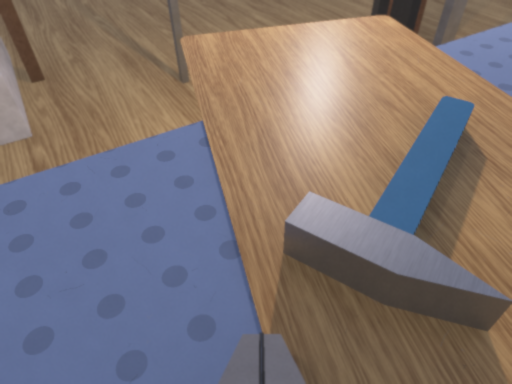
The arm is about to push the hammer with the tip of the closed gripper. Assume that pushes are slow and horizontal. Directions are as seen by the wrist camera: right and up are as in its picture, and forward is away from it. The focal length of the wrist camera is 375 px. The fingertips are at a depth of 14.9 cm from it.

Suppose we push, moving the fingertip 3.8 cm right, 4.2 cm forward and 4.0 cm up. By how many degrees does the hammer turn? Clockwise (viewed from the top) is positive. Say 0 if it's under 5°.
19
